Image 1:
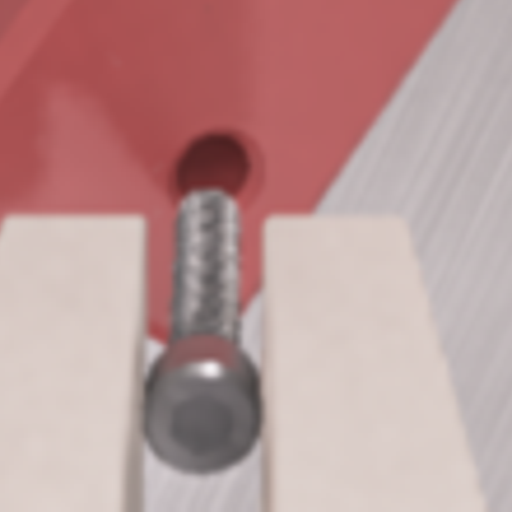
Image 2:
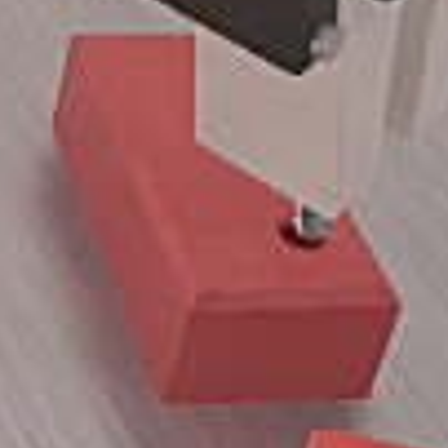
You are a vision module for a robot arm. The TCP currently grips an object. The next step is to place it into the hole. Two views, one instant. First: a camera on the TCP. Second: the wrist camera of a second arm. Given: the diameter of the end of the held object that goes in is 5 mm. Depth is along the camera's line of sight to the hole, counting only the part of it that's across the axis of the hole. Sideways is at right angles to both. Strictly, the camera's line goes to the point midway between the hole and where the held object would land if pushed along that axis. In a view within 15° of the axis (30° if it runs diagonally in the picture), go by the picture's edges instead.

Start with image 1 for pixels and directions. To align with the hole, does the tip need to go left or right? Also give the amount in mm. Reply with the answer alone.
2.2 mm right
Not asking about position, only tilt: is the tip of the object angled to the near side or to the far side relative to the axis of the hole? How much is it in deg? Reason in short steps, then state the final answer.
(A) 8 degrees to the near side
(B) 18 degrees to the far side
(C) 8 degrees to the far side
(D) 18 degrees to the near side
Tip at (208, 219)
20 mm back along its center line: (203, 366)
If it were straight, that would be at (290, 358)
The difference has a component of 36.1 px to the near side
At about 13.05 px/mm, that's 36.1 / 13.05 = 2.8 mm
Its back end leans asin(2.8 / 20) = 8° that way, so its tip points to the far side
Answer: C
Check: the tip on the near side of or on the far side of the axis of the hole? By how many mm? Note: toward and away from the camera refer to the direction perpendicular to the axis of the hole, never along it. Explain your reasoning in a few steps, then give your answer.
Image 1: tip at (208, 219), hole at (217, 177)
Image 2: tip at (313, 225), hole at (303, 232)
Let g be the gap along the axis, d the offset away from image 1's camera, and s the offset to the right in image 1
s ≈ -2.2 mm
In image 1 it looks 2.1 mm out along the axis: 0.51 g + 0.86 d + 0.01 s = 2.1
In image 2 it looks 1.2 mm out along the axis: 0.81 g + 0.06 d + 0.59 s = 1.2
Solving: g = 3.0 mm, d = 0.7 mm
Answer: 0.7 mm to the far side
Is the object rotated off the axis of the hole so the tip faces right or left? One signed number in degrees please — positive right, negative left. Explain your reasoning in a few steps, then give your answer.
Tip at (208, 219)
20 mm back along its center line: (203, 366)
If it were straight, that would be at (290, 358)
The difference has a component of 78.2 px left
At about 15.42 px/mm, that's 78.2 / 15.42 = 5.1 mm
Its back end leans asin(5.1 / 20) = 15° that way, so its tip points right
Answer: 15
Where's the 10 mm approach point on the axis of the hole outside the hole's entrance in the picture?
(255, 238)
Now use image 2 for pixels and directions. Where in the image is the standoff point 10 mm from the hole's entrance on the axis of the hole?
(321, 176)
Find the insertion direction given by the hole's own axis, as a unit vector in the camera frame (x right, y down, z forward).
[-0.08, 0.78, 0.62]
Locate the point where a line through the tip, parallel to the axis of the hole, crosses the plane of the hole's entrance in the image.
(307, 242)
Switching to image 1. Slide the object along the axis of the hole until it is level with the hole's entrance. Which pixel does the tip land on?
(197, 200)
